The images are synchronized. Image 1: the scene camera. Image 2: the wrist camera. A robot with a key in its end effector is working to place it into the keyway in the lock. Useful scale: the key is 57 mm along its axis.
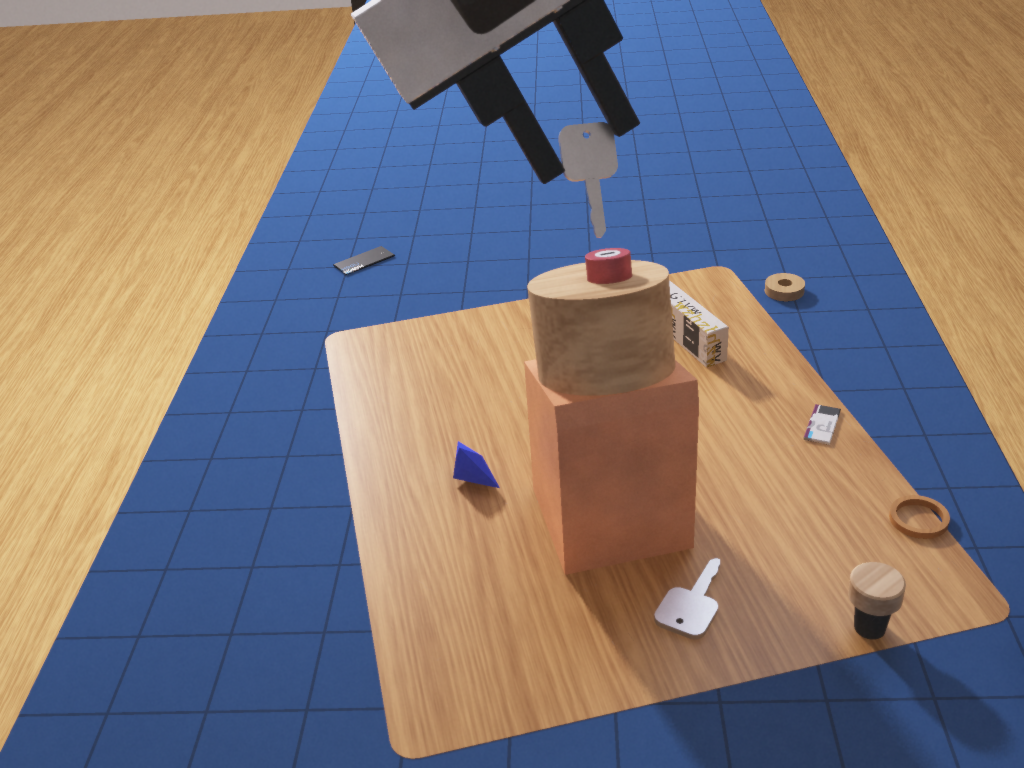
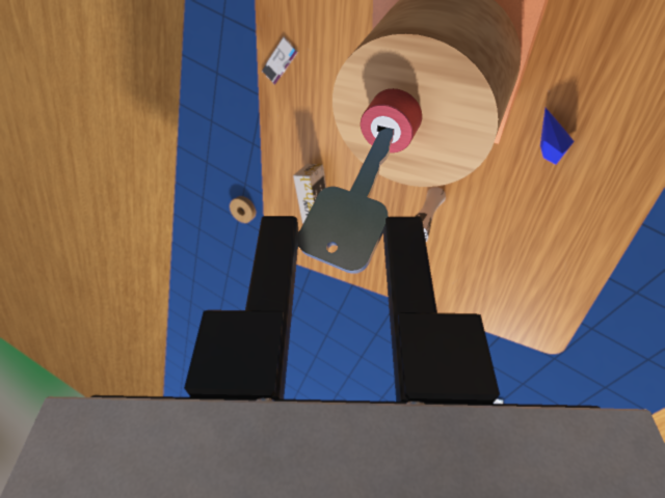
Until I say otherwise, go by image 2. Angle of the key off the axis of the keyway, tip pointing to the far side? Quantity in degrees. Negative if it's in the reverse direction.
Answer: -21
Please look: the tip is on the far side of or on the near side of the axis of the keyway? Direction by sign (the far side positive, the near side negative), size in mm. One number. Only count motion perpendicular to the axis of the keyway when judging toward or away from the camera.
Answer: -10.3
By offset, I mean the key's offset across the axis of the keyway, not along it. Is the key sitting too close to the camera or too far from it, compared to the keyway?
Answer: Too close
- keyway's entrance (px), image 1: (607, 253)
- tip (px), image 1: (599, 237)
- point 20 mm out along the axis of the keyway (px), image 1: (604, 215)
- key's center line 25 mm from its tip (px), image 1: (592, 188)
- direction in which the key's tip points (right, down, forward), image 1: [0.13, 0.99, -0.02]
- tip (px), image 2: (390, 130)
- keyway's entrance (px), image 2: (385, 130)
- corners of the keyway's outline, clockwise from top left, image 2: (377, 124), (394, 128), (394, 135), (376, 131)
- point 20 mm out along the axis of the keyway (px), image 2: (367, 158)
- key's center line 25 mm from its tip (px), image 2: (363, 185)
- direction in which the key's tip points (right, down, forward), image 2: [0.43, -0.88, 0.22]
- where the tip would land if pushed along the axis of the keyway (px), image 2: (400, 114)
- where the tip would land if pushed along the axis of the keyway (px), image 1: (601, 259)
